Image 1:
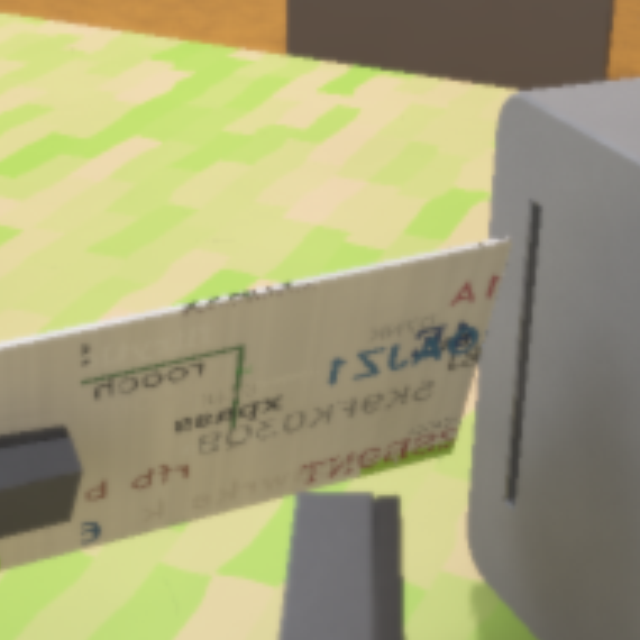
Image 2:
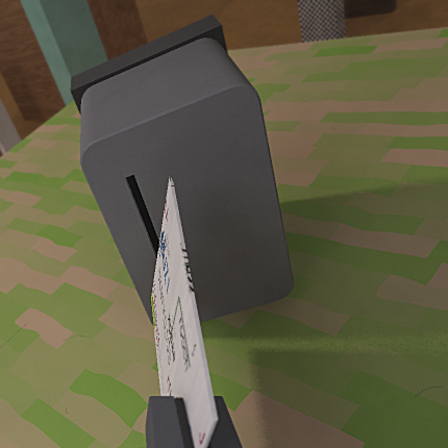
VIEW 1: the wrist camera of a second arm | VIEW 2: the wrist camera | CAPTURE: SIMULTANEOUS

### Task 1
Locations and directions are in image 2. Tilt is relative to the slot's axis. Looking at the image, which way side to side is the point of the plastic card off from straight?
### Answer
Right
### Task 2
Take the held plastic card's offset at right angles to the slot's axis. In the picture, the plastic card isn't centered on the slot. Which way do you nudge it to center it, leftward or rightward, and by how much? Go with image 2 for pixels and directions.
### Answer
Leftward, 1.7 mm
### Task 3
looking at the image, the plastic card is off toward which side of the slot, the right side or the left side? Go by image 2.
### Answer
the right side
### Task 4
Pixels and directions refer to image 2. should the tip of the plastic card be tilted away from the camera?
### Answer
yes
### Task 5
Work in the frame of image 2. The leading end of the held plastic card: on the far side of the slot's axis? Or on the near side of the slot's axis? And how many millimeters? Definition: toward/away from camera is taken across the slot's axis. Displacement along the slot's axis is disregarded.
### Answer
4.9 mm to the near side
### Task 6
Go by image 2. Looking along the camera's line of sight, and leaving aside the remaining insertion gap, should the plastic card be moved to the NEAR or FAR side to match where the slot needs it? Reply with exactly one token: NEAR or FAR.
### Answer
FAR
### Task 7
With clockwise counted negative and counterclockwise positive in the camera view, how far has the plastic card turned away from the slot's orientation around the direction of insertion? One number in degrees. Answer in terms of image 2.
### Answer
-23°
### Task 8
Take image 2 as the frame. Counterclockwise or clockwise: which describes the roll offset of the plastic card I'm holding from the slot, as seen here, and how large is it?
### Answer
Clockwise, 23°.
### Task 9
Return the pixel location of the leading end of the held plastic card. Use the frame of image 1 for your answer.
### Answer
[479, 352]
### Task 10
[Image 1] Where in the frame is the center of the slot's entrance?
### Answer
[521, 360]
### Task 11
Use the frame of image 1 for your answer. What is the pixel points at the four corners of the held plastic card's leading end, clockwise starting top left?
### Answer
[509, 241], [512, 245], [454, 448], [452, 444]
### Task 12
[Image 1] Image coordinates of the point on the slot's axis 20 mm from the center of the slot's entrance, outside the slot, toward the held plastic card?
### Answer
[415, 382]
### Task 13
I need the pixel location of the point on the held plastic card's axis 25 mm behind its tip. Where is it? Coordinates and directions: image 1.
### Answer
[335, 386]
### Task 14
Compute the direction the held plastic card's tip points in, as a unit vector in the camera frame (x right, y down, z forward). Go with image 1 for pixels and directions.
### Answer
[0.92, -0.18, 0.34]
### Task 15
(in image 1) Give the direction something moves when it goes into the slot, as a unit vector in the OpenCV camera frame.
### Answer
[0.90, -0.13, 0.42]
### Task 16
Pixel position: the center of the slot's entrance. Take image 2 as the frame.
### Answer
[154, 240]
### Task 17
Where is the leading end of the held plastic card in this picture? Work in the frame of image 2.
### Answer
[160, 243]
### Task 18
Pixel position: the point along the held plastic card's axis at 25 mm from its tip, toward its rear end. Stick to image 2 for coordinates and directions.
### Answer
[167, 294]
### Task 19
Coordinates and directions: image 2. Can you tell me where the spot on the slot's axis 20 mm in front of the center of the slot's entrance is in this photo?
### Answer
[161, 273]
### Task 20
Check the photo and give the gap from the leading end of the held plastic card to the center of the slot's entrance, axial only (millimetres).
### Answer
9.8
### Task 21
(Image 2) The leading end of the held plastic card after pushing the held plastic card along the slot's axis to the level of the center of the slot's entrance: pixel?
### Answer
[157, 228]
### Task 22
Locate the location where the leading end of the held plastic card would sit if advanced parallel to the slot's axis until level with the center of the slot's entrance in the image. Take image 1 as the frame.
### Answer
[531, 342]
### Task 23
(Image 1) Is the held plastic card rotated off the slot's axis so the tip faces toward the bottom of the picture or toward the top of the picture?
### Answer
up
